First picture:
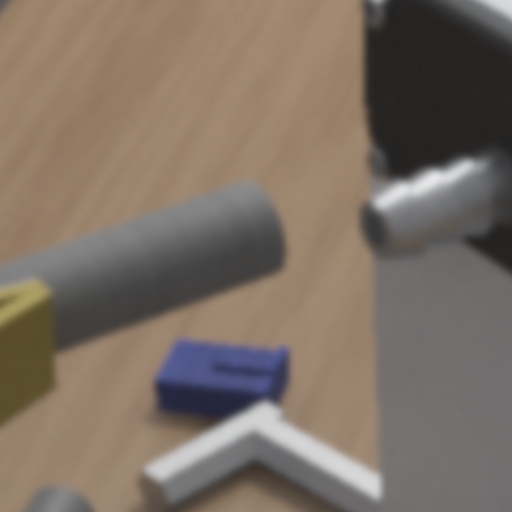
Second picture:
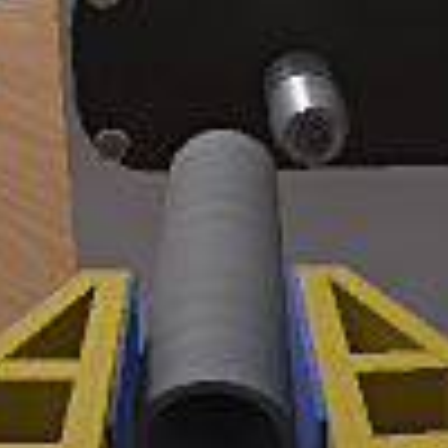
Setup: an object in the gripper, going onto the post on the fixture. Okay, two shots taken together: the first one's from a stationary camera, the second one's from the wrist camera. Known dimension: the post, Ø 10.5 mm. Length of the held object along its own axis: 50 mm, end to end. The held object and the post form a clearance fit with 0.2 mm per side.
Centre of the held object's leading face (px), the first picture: [262, 227]
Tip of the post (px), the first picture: [375, 231]
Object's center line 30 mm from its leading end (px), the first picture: [62, 298]
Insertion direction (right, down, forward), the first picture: [0.81, -0.37, 0.45]
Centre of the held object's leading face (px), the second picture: [223, 179]
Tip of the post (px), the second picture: [313, 136]
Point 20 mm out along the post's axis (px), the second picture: [332, 201]
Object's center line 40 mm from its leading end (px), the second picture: [216, 374]
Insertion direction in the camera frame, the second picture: [-0.02, -0.34, 0.94]
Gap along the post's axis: 10 mm
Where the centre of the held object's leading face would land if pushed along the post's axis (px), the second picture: [221, 148]
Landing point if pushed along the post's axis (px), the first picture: [325, 204]

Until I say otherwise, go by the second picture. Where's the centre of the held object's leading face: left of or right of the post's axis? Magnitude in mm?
Left, 12 mm

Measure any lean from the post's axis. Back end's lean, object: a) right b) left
b
